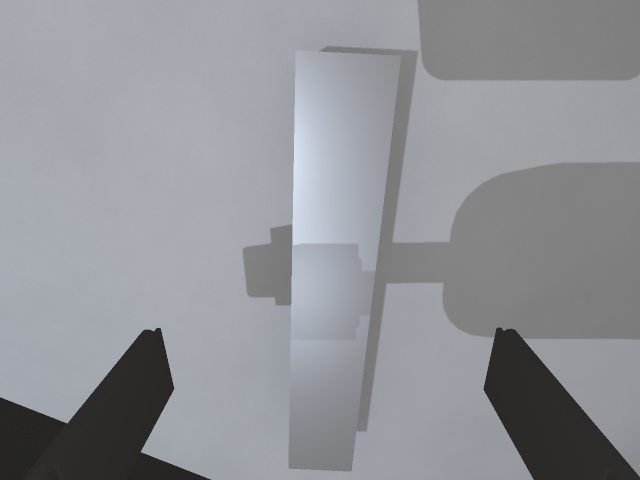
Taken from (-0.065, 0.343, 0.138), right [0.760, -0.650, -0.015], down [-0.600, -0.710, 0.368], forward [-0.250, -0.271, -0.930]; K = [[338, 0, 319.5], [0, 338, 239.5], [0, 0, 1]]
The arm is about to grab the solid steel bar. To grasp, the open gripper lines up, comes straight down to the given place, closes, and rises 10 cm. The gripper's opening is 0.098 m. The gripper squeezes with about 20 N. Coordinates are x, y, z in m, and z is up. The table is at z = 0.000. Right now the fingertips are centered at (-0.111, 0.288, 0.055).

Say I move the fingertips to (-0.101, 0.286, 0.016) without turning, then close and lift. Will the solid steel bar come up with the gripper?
Yes.
